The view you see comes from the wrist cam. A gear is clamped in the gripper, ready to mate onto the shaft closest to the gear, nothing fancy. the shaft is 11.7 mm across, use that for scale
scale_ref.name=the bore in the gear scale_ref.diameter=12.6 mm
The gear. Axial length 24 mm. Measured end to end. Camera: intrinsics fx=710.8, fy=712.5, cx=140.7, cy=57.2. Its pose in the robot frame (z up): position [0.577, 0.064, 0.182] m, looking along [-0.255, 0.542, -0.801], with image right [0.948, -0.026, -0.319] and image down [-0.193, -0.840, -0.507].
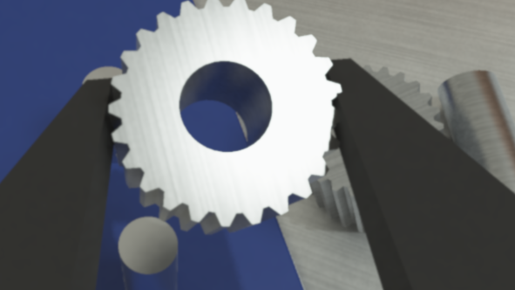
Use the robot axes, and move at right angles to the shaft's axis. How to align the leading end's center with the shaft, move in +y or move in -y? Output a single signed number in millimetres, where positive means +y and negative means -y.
-5
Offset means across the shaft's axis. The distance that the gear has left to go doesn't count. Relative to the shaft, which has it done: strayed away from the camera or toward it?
away
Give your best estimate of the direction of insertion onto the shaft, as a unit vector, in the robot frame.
[-0.29, -0.07, -0.96]
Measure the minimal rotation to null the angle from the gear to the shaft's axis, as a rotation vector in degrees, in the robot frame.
[-19, -2, 6]
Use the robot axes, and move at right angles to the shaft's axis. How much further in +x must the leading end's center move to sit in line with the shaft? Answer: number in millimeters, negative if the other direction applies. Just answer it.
-11
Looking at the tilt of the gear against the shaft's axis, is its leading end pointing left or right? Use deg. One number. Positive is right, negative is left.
-3
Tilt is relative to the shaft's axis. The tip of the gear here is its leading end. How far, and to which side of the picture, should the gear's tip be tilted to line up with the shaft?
3° to the right
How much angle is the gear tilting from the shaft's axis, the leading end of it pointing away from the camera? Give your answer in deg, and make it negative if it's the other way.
20
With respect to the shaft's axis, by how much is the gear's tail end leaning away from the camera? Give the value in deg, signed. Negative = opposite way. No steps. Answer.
-20
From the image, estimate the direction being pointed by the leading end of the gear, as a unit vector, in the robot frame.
[-0.30, 0.28, -0.91]
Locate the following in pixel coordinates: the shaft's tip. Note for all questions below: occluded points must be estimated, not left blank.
(148, 244)
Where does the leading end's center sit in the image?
(209, 137)
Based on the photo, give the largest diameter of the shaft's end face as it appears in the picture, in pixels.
59 px
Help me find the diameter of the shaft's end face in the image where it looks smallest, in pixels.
57 px
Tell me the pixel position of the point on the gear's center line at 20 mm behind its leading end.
(222, 111)
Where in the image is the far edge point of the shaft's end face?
(149, 216)
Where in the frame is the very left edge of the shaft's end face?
(118, 244)
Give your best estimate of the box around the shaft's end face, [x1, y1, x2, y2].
[118, 217, 177, 273]
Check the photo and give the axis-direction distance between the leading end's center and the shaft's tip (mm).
32 mm
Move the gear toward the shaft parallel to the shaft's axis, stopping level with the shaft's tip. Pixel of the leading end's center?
(202, 216)
